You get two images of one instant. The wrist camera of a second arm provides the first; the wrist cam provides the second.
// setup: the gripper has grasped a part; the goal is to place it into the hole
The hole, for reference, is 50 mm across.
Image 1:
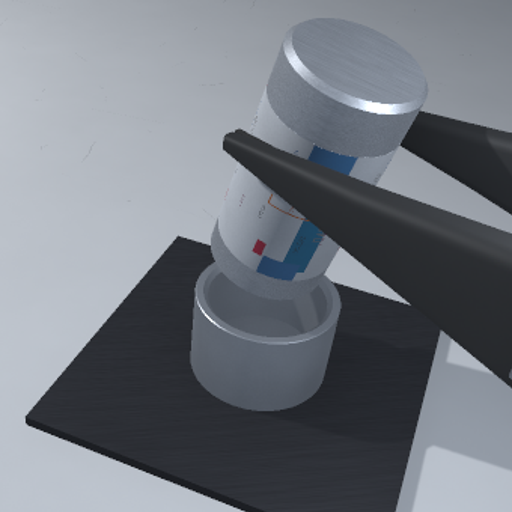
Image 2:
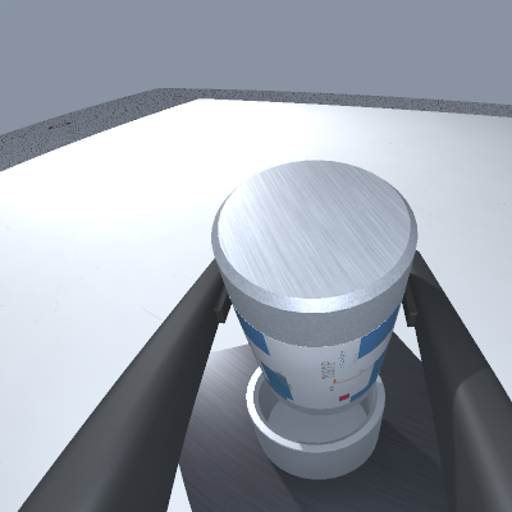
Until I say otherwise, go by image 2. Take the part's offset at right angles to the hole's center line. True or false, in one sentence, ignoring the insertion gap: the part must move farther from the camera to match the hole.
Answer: False, it must not move farther from the camera.

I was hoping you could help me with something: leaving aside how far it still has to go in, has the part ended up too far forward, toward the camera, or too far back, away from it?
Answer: back

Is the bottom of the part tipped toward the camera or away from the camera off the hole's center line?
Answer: Away

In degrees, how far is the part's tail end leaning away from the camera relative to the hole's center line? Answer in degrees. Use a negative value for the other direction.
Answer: -15.4
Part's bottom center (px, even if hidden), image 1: (266, 256)
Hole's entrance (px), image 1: (268, 293)
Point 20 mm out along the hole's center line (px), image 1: (274, 254)
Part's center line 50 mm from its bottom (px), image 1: (309, 163)
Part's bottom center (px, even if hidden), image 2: (321, 364)
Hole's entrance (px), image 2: (315, 392)
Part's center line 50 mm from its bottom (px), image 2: (318, 309)
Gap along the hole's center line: 13.8 mm
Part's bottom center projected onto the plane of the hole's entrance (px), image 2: (322, 381)
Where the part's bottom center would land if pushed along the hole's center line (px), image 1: (262, 283)
